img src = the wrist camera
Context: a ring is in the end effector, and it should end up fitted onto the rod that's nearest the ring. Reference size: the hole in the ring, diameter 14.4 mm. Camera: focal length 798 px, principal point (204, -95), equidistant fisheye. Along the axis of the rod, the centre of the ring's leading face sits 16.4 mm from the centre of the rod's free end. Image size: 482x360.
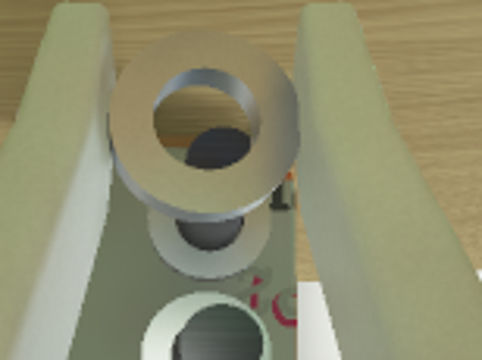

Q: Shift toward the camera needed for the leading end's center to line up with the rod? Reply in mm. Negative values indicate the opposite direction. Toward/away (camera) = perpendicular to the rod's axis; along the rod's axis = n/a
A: -1

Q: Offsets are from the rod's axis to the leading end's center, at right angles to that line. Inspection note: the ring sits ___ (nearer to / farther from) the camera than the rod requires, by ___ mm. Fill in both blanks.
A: Nearer to, 1 mm
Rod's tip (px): (224, 163)
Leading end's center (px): (200, 133)
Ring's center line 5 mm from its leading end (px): (205, 122)
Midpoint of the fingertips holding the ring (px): (204, 61)
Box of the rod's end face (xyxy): [185, 127, 263, 201]
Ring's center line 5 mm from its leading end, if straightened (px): (202, 121)
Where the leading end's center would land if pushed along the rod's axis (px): (196, 164)
